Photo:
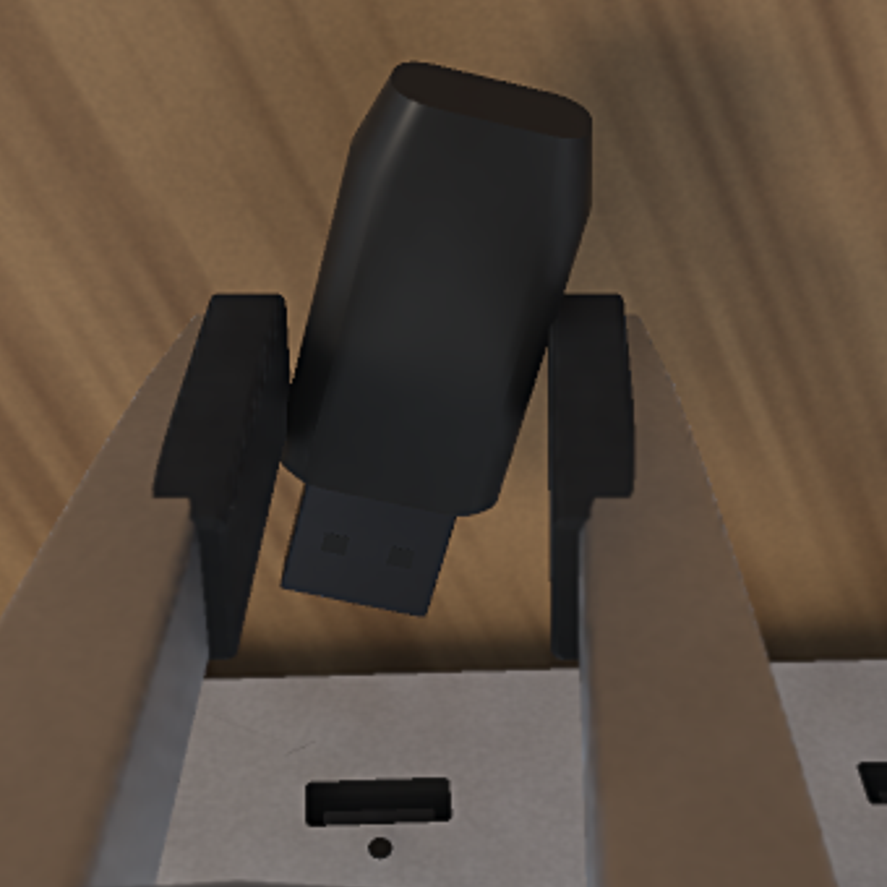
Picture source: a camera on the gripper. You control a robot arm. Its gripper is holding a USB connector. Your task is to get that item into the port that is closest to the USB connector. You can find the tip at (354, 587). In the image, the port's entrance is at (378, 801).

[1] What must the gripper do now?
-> Tilt the USB connector's tail end 12.1° to the left, pivoting on its tip. Roll it 5.5° anticlockwise, as seen from its tail end. Move the USB connector 2 mm to the right. Then push it straight in.

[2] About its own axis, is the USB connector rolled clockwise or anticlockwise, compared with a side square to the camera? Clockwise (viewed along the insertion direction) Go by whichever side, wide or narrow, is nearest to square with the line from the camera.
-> anticlockwise

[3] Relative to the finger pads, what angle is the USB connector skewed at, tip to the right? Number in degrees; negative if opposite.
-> -14.9

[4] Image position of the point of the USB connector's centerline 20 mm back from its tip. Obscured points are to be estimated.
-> (411, 388)

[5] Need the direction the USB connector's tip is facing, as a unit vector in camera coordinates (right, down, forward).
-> [-0.26, 0.84, 0.47]

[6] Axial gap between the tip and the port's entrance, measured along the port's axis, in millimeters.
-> 24 mm

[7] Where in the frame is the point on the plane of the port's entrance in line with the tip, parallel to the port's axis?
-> (353, 798)

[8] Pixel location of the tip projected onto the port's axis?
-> (381, 589)
